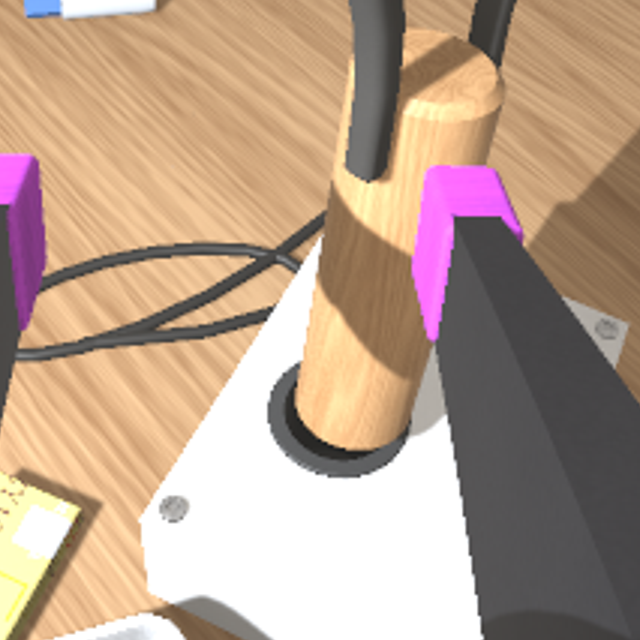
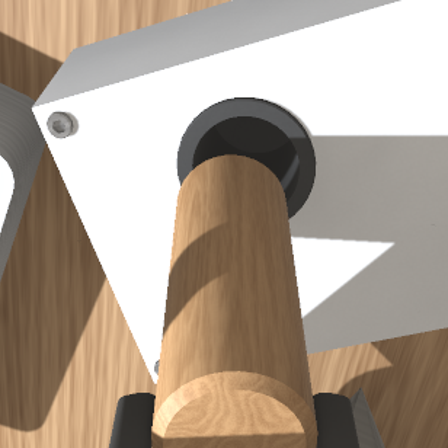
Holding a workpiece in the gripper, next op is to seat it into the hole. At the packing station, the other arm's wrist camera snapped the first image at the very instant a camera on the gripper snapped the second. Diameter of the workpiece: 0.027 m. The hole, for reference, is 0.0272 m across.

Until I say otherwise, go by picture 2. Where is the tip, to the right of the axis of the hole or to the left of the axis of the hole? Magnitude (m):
0.0019 m left

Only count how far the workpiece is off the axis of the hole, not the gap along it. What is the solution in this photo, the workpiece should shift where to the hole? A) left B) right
B

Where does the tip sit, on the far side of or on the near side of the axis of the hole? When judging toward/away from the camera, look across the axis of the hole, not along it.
Far side

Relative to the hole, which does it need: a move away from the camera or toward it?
toward

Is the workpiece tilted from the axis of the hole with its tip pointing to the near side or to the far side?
Far side
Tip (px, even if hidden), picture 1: [352, 407]
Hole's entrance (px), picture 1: [340, 411]
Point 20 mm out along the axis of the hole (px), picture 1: [349, 365]
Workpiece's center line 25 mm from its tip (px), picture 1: [369, 335]
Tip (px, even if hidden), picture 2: [231, 205]
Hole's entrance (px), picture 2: [245, 169]
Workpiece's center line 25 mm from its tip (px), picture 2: [232, 252]
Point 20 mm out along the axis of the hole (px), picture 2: [239, 206]
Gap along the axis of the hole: 0.0106 m
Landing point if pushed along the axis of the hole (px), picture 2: [234, 187]
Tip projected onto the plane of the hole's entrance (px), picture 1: [347, 430]

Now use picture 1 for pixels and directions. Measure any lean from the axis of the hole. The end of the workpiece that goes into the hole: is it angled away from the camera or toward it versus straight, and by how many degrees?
Toward the camera, 6°

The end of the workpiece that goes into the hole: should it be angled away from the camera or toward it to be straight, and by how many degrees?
Away from the camera, 6°

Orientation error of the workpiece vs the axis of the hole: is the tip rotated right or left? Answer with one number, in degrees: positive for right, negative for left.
0

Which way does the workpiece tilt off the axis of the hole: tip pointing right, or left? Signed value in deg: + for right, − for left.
0
